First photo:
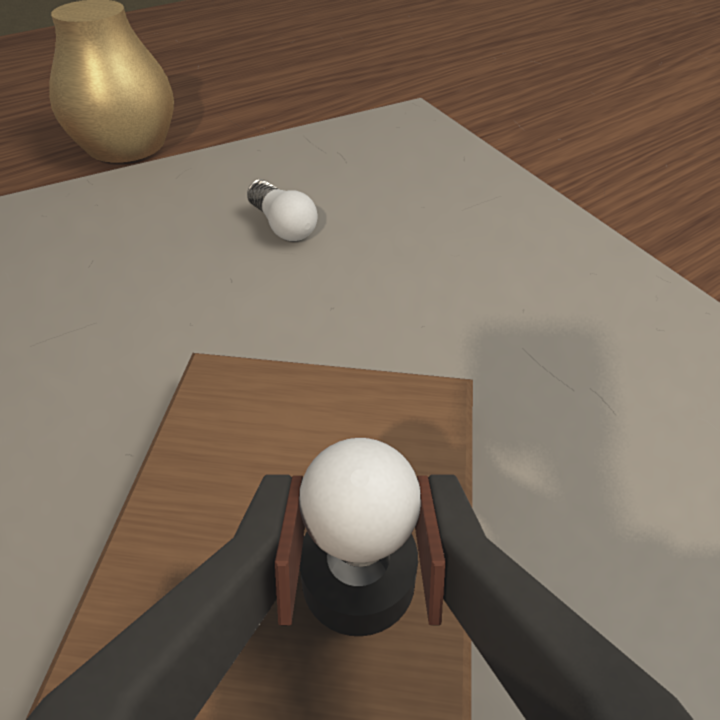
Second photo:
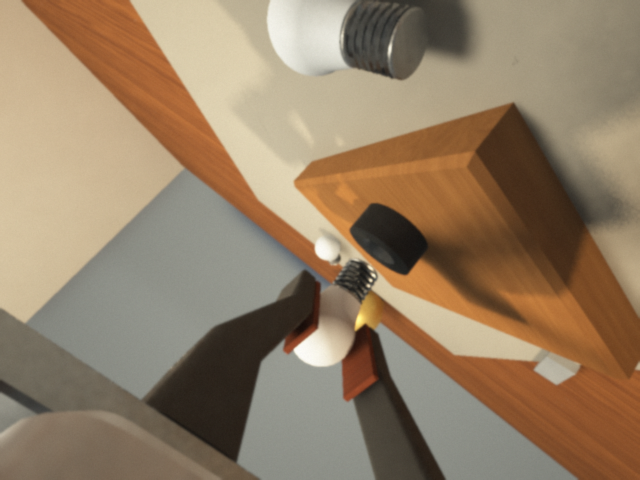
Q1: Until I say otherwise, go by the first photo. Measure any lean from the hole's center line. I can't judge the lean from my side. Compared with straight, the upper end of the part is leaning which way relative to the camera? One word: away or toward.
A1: toward
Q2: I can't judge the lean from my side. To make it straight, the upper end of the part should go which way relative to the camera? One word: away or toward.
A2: away
